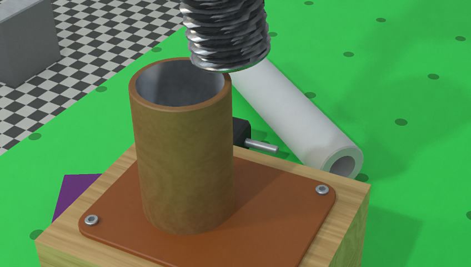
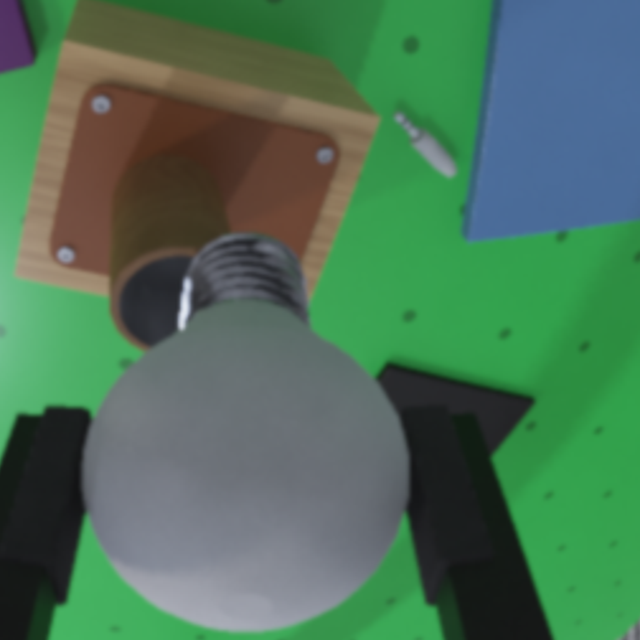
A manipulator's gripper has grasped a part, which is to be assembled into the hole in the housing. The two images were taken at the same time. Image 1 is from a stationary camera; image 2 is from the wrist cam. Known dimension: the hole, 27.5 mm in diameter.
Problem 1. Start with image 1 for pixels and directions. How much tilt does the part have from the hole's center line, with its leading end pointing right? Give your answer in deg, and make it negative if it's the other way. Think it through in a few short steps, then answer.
Leading end at (231, 54)
10 mm back along its center line: (225, 25)
If it were straight, that would be at (230, 25)
The difference has a component of 4.8 px left
At about 3.3 px/mm, that's 4.8 / 3.3 = 1.5 mm
Its tail end leans asin(1.5 / 10) = 9° that way, so its leading end points right
Answer: +9
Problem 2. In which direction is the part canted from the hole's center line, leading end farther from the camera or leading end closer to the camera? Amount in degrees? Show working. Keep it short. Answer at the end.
If it were straight, the part would be seen about 61° from end-on
It's seen about 63° from end-on
Its tail end leans 63 - 61 = 2° farther from the camera, so its leading end points closer to the camera
Answer: 2° closer
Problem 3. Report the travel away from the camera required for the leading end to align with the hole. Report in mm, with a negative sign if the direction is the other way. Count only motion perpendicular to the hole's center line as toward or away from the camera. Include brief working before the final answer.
Image 1: leading end at (231, 54), hole at (180, 82)
Image 2: leading end at (245, 279), hole at (179, 306)
Let g be the gap along the axis, d the offset away from image 1's camera, and s the offset to the right in image 1
s ≈ 16.3 mm
In image 1 it looks 7.5 mm out along the axis: 0.85 g + 0.52 d - 0.02 s = 7.5
In image 2 it looks -3.9 mm out along the axis: 0.59 g - 0.8 d - 0.14 s = -3.9
Solving: g = 5.5 mm, d = 6.1 mm
Answer: -6.1
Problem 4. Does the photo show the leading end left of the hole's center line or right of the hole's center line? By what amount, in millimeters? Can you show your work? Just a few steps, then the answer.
Leading end at (231, 54), hole at (180, 82)
Gap along the axis ≈ 5.5 mm
Pushed straight in, it lands at (231, 69)
Its miss has a component of 52.2 px right
Scale that way ≈ 3.21 px/mm
Offset = 52.2 / 3.21 = 16.3 mm
Answer: 16.3 mm right
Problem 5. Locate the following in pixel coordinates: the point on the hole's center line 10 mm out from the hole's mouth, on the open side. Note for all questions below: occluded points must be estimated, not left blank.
(177, 53)
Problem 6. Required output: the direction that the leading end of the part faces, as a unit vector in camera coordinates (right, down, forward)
[0.16, 0.82, 0.55]
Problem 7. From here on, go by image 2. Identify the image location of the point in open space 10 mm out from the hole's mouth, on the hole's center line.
(182, 332)
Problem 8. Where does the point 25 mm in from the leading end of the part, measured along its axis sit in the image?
(245, 352)
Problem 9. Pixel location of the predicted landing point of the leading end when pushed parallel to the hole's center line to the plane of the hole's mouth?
(242, 266)
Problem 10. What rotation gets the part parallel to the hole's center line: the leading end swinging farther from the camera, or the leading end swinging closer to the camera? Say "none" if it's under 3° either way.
none
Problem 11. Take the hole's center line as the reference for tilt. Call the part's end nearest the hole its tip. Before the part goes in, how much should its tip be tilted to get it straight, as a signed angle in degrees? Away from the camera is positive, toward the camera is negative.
-2°
